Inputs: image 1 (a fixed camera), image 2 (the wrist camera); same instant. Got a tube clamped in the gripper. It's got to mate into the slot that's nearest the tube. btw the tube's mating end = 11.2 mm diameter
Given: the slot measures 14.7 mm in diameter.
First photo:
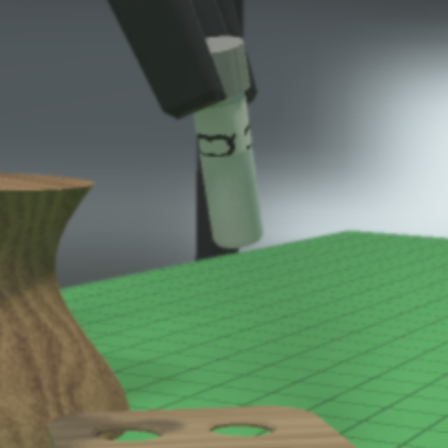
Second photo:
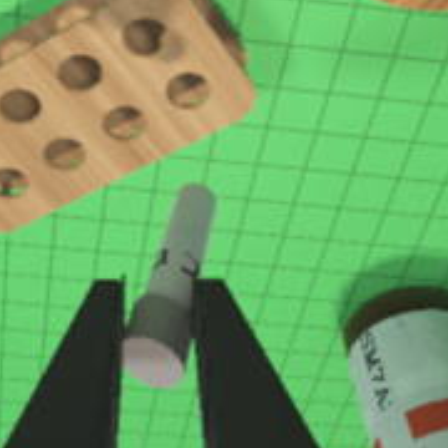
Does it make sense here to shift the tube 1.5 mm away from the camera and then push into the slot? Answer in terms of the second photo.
No. Tilt the tube's rear end 17° right and 5° away from the camera, pivoting on its tip. Then make that move, and slide it straight in.
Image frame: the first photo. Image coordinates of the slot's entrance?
(241, 427)
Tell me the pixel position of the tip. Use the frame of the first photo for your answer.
(239, 239)
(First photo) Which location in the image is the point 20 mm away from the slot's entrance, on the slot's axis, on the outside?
(243, 341)
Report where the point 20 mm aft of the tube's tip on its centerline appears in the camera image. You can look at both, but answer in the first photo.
(226, 151)
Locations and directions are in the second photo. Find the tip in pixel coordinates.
(197, 197)
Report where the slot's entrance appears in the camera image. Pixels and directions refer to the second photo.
(188, 91)
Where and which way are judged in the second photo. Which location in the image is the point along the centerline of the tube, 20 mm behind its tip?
(179, 263)
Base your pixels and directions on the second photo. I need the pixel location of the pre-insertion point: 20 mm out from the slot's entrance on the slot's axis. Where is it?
(192, 137)
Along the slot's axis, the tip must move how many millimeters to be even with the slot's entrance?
42.7 mm
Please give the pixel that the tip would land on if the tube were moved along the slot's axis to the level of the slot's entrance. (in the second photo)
(188, 88)
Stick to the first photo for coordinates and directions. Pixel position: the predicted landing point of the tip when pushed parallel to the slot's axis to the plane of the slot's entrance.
(235, 426)
